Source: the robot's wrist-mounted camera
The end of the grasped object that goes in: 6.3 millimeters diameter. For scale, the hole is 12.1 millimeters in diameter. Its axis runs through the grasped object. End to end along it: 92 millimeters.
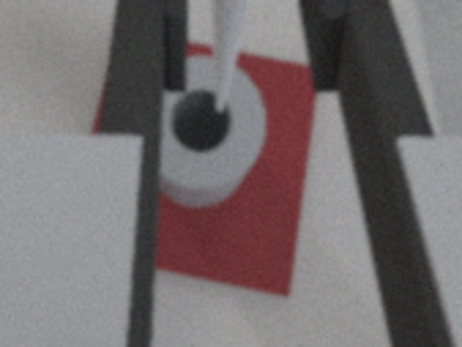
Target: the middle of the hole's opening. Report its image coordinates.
(201, 120)
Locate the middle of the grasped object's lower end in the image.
(219, 107)
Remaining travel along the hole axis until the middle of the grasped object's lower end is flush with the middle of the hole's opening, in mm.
Hard to tell from nearly end-on: roughly 18 to 35 mm. A side view would settle it.
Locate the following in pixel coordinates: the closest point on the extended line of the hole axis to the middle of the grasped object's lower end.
(203, 98)
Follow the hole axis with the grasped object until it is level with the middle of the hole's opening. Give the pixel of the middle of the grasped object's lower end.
(215, 128)
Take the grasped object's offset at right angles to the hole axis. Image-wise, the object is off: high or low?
Low
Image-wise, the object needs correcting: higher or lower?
Higher
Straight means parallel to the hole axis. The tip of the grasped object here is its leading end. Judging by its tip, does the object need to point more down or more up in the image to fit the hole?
up
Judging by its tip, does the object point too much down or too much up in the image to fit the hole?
down
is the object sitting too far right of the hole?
yes
